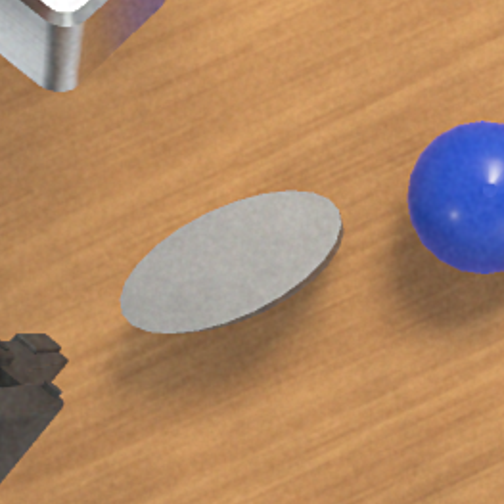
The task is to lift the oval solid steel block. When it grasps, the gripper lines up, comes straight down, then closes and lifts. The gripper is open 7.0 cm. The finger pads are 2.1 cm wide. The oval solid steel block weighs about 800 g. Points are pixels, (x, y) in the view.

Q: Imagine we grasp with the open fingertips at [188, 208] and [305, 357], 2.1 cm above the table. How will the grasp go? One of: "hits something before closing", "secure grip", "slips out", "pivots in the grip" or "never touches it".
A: secure grip
